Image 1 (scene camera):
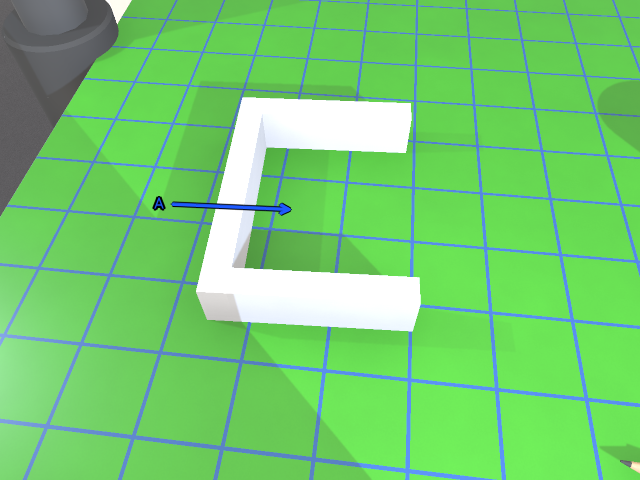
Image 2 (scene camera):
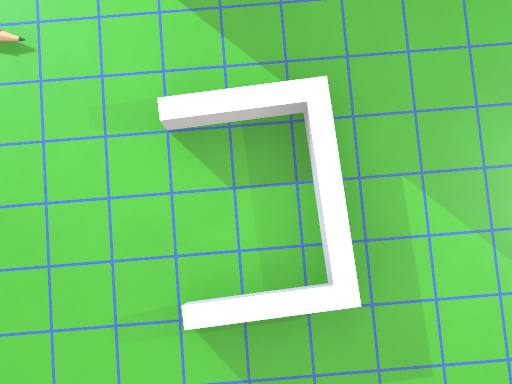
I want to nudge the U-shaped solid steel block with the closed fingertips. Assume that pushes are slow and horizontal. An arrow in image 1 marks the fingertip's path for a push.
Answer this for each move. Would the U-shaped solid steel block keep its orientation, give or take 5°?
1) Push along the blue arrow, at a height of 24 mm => No.
